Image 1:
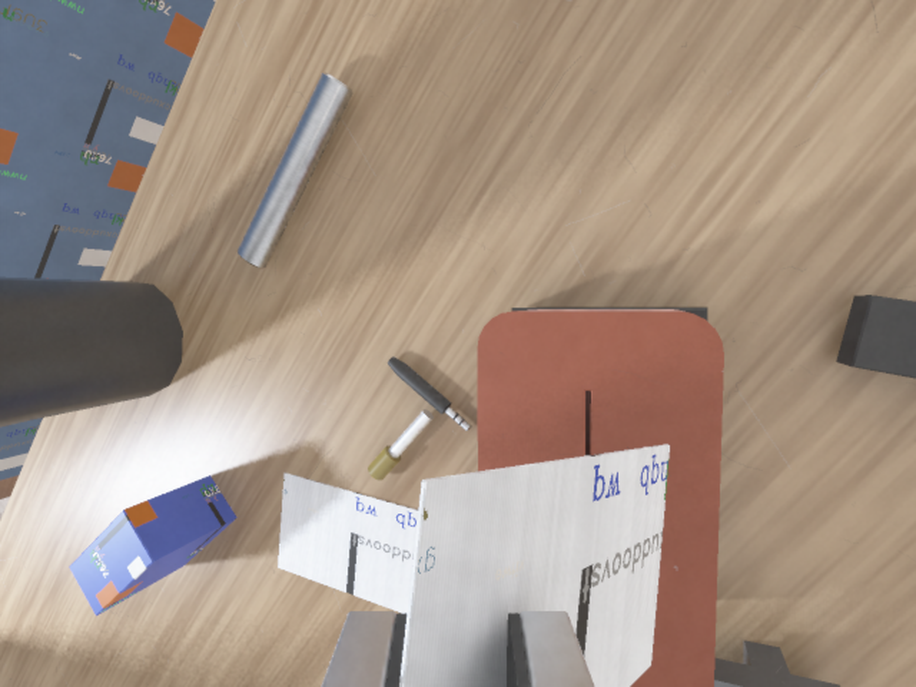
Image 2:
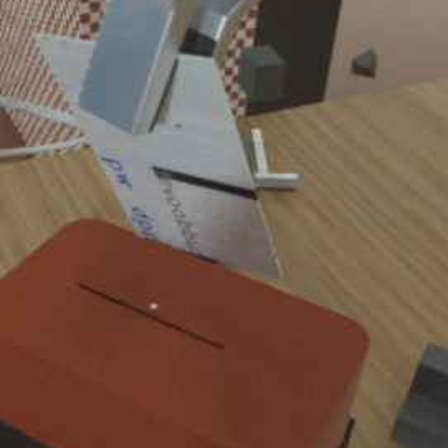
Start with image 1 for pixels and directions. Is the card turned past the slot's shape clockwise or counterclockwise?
clockwise
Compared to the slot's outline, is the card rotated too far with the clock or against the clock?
with
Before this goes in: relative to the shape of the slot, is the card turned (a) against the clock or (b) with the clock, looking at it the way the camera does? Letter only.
b
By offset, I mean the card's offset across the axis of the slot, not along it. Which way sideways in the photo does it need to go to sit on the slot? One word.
left
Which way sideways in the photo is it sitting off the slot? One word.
right
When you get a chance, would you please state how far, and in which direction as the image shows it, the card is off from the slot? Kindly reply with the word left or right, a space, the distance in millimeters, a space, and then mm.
right 20 mm
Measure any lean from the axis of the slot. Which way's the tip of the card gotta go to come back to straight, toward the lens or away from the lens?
Toward
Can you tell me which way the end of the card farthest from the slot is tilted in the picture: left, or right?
Left
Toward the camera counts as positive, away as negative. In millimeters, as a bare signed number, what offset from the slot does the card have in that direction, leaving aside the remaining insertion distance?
-8
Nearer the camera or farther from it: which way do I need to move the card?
Nearer the camera.
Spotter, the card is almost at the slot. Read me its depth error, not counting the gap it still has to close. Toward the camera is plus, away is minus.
-8 mm
